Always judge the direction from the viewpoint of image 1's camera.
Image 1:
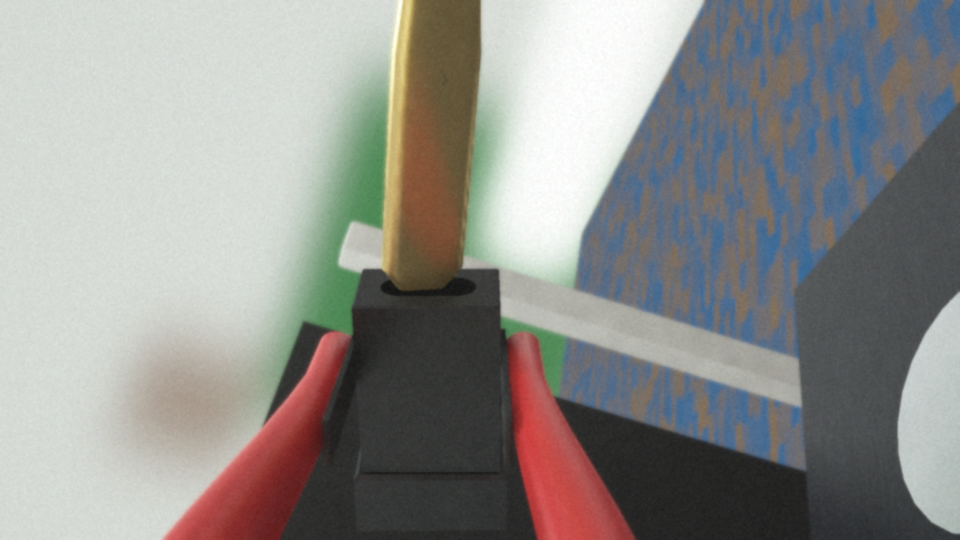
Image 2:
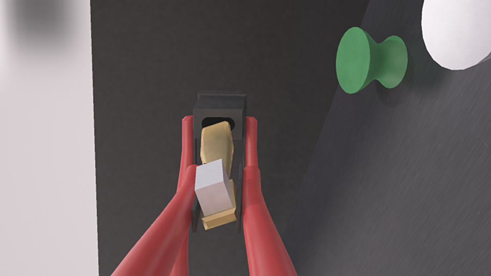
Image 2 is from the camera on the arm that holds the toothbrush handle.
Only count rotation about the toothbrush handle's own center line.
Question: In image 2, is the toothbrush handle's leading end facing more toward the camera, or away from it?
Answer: away
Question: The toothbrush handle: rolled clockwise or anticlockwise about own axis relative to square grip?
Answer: anticlockwise
